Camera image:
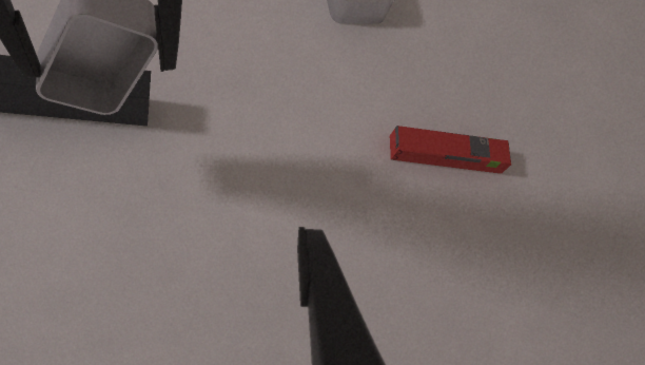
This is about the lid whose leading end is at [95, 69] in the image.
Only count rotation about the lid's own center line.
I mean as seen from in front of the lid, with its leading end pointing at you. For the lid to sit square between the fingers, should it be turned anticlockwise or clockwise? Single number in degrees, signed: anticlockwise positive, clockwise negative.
+29
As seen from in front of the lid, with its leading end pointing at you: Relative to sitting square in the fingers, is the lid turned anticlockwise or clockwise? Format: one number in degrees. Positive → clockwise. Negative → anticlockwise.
+29
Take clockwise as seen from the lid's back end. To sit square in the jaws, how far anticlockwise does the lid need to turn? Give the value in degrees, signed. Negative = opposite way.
-29
